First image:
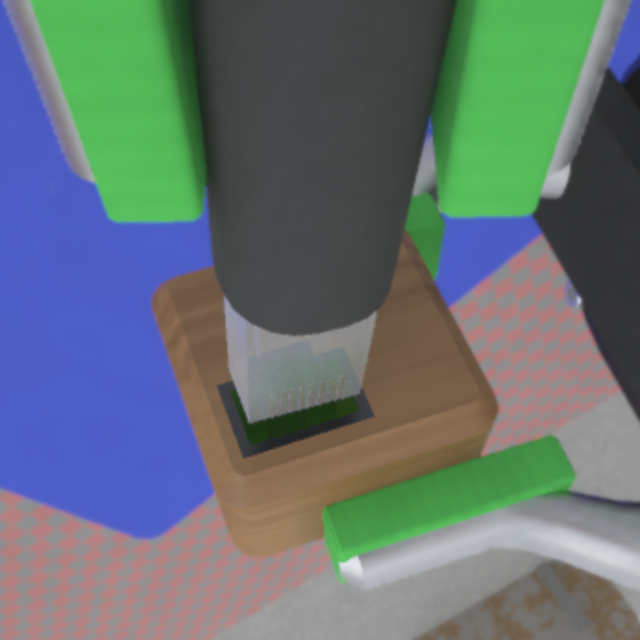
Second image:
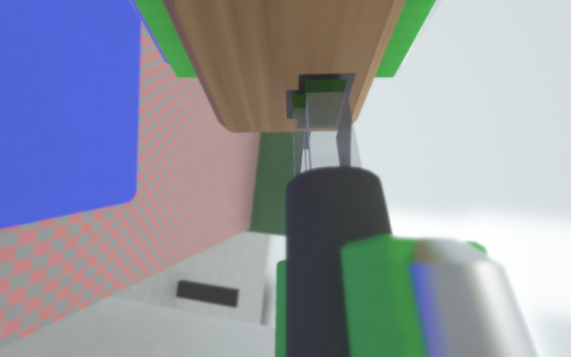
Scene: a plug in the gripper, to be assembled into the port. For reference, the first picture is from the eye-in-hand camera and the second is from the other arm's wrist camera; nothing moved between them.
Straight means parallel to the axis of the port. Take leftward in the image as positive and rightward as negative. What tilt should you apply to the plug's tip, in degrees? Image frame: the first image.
-5.2°

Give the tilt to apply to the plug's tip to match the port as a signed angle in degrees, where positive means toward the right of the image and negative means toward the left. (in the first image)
+5.2°

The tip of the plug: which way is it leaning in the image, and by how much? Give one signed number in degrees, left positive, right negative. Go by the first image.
5.2°
